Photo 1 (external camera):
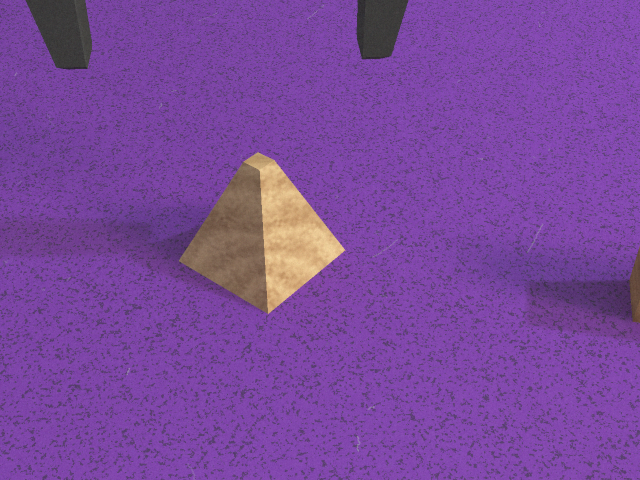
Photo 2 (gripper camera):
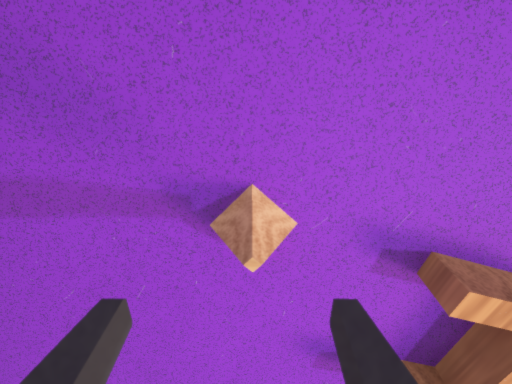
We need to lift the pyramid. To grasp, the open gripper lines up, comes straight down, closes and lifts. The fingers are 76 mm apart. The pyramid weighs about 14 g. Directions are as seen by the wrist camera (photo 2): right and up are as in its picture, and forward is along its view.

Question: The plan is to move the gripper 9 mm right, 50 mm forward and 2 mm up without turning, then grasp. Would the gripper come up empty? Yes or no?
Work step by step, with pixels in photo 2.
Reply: Open fingertips: (186, 267) and (322, 267)
Their height above the table: 24 mm
Way in: clear.
The fingers overlap it by 11 mm from their tips.
They meet a corner or a slope.
That's too steep for friction to hold.
Answer: Yes

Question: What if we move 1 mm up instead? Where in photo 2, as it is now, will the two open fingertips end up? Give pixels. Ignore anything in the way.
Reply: (129, 307) and (331, 308)

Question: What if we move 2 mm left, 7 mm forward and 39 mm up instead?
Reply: (131, 206) and (320, 206)
